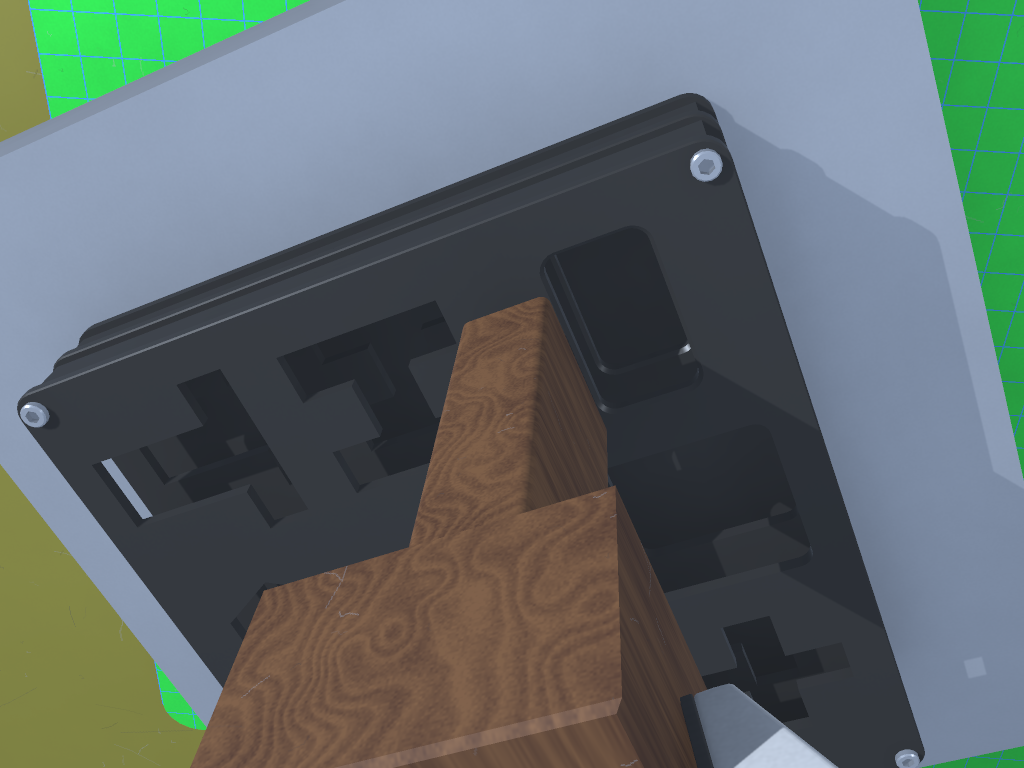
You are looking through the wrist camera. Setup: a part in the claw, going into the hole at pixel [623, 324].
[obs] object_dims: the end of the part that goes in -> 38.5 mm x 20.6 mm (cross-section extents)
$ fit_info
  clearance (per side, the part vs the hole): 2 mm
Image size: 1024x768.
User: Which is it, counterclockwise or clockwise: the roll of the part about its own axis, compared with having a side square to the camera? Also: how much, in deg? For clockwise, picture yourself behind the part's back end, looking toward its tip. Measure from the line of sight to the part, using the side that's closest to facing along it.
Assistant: Counterclockwise, 27°
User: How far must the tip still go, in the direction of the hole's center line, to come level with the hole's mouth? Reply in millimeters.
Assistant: 11 mm
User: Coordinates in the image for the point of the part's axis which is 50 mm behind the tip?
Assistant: (523, 517)
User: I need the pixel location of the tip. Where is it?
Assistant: (536, 381)
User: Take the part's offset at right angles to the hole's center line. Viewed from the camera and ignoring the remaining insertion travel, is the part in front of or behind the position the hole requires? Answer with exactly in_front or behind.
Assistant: behind
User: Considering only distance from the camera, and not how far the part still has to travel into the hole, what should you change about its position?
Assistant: Move it closer to the camera
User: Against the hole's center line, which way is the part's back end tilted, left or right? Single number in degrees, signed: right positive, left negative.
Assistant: 0
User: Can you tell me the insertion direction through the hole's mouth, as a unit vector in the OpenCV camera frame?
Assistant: [0.07, -0.49, 0.87]
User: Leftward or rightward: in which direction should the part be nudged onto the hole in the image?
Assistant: Rightward
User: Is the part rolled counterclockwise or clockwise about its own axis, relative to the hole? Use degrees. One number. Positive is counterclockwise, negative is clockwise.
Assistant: 0
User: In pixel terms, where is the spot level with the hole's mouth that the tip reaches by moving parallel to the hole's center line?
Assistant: (539, 358)
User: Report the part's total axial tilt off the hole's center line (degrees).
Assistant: 0°
